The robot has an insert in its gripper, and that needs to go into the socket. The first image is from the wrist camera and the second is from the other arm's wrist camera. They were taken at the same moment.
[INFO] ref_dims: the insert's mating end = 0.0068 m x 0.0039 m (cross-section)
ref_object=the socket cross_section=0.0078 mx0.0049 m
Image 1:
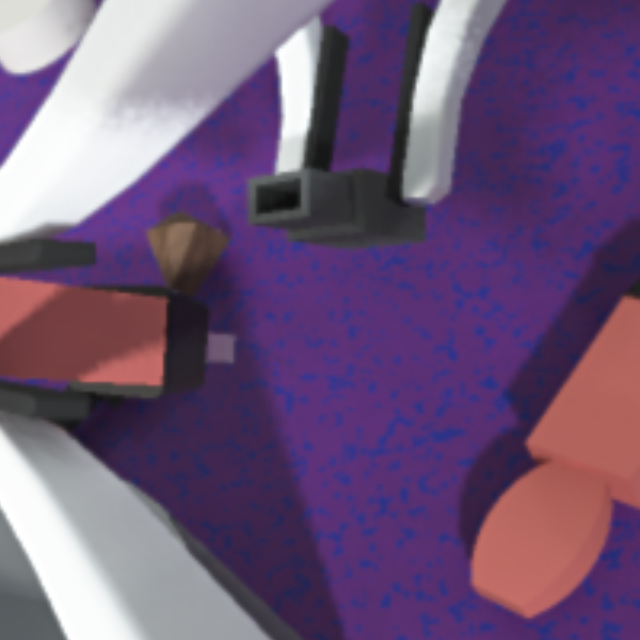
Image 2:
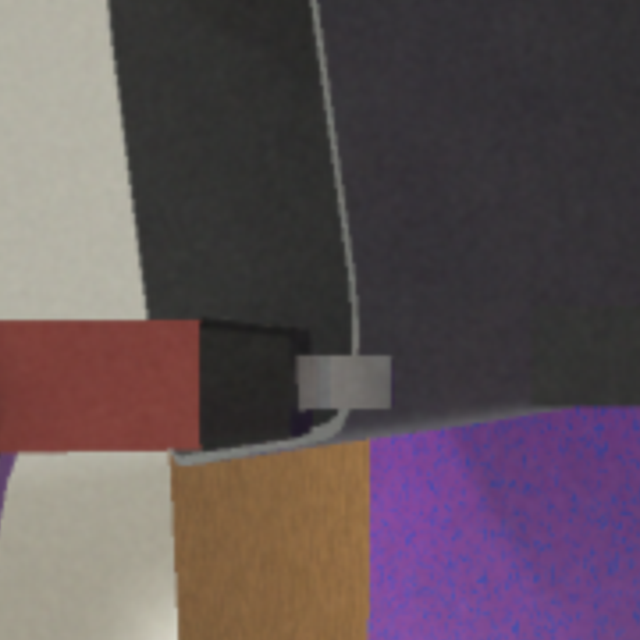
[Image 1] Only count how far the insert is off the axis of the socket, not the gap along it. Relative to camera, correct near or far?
Far
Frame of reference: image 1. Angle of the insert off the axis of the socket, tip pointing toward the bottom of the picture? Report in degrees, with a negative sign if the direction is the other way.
+2
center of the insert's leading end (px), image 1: [214, 348]
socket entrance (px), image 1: [277, 196]
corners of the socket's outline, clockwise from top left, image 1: [256, 185], [300, 178], [300, 208], [256, 214]
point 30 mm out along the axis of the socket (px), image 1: [158, 174]
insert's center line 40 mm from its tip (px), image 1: [17, 330]
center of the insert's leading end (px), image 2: [392, 381]
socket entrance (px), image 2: [533, 358]
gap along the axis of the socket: 1.9 cm
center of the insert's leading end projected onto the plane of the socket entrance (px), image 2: [543, 379]
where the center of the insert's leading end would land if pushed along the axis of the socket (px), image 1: [288, 350]
